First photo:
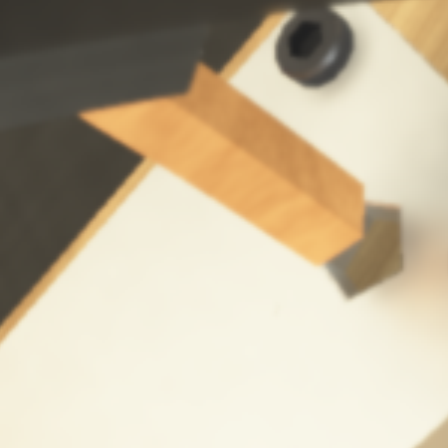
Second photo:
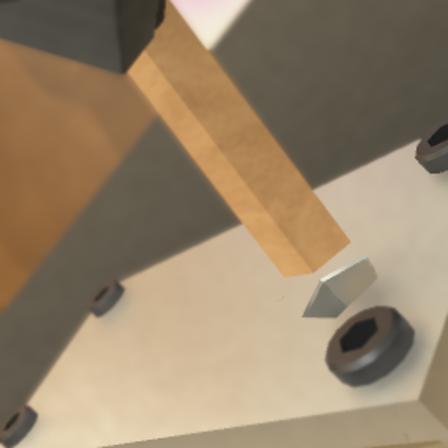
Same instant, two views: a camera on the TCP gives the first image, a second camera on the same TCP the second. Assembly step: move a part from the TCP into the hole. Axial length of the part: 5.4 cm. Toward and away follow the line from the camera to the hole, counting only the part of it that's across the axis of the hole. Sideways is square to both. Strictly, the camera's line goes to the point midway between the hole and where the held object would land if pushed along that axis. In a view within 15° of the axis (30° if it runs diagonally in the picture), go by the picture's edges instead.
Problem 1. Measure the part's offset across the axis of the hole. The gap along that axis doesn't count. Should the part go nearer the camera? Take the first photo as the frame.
Yes

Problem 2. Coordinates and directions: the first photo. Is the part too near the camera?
No

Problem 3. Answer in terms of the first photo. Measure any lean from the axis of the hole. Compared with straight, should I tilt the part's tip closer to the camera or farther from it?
Farther from the camera.

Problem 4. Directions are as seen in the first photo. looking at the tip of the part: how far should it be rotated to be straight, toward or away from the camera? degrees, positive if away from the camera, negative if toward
+7°

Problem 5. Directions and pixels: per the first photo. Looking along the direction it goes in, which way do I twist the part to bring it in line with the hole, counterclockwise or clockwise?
Twist it 3° clockwise.

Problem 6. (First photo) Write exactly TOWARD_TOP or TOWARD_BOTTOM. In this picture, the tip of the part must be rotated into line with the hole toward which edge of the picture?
TOWARD_TOP
